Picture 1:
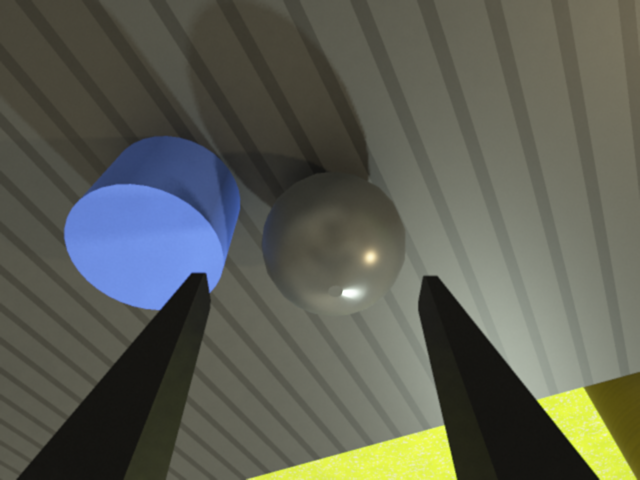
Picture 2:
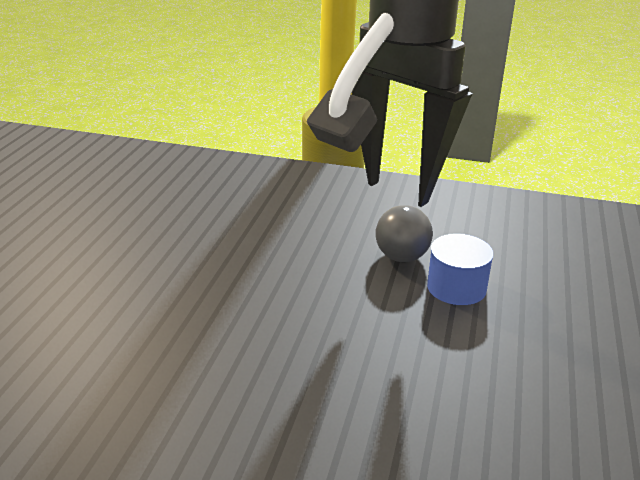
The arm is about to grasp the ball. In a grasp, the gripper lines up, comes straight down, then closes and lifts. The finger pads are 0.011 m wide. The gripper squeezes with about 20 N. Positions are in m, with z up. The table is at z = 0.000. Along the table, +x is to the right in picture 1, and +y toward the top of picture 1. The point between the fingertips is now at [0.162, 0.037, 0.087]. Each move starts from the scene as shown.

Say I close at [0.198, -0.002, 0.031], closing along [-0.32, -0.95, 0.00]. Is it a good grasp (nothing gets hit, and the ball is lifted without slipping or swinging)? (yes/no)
no

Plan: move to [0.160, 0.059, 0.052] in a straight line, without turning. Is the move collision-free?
Yes.
